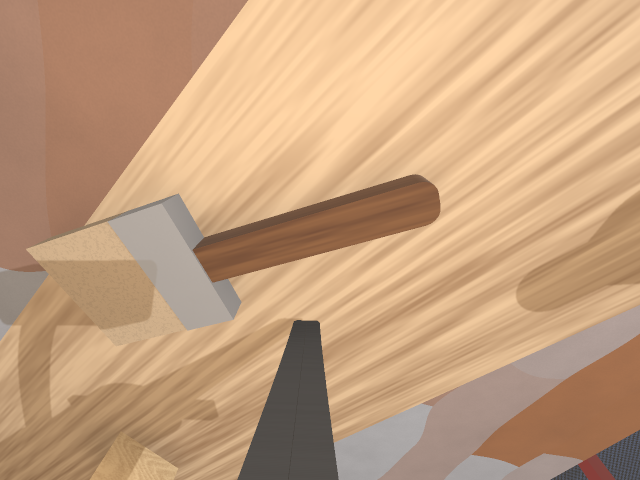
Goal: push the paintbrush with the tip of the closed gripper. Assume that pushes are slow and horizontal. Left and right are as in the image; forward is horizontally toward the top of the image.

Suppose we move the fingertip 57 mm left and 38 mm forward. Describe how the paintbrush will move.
It slides along with almost no turn.
